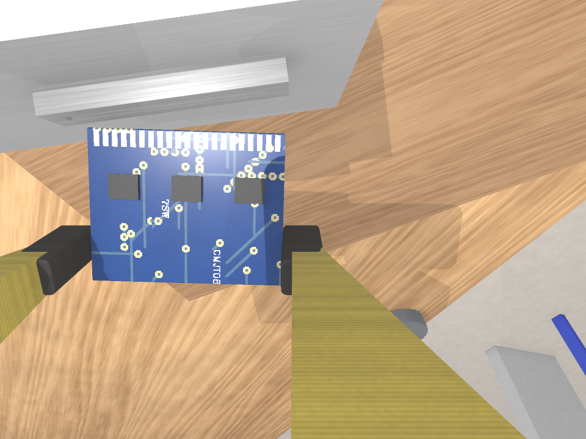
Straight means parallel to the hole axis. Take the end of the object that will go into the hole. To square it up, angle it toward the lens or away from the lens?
Away from the lens
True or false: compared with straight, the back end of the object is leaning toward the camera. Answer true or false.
false
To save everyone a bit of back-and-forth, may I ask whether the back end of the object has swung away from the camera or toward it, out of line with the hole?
Away
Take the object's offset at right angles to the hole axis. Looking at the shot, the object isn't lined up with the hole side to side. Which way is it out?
Right
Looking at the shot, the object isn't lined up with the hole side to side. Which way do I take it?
Left
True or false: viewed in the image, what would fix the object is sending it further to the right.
False
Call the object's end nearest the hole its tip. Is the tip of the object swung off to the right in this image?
Yes.
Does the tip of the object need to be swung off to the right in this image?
No.
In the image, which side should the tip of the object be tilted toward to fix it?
Left
